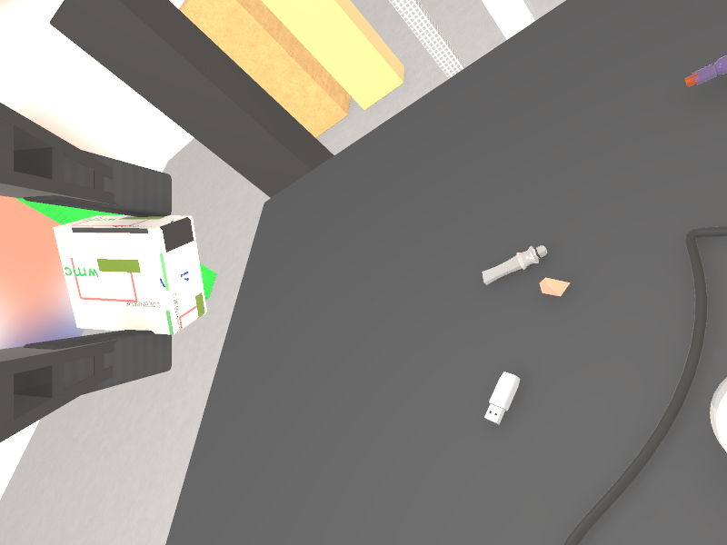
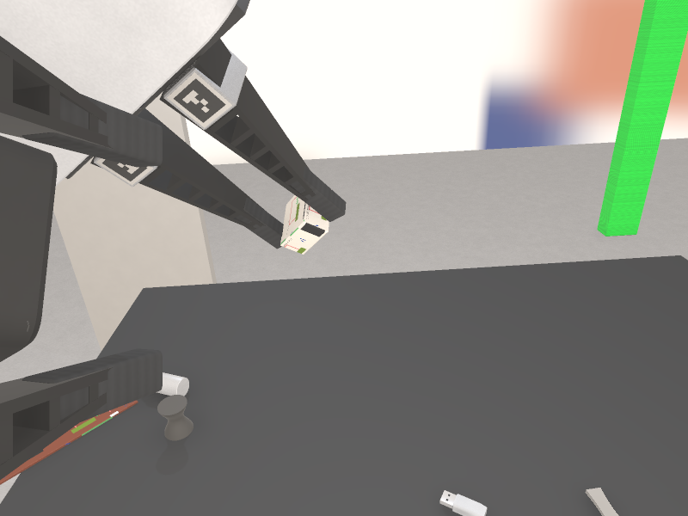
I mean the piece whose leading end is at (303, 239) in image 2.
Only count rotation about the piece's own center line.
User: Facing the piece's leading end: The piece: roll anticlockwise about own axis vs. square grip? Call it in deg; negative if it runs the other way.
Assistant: 18
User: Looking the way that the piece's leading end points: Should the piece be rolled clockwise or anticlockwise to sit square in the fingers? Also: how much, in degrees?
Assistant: Anticlockwise, 18 degrees
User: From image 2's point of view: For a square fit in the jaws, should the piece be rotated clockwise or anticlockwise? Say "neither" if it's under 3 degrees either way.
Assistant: Clockwise
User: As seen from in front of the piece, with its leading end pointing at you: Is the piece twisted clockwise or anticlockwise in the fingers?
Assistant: Anticlockwise
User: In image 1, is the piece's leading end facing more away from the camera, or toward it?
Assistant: Toward
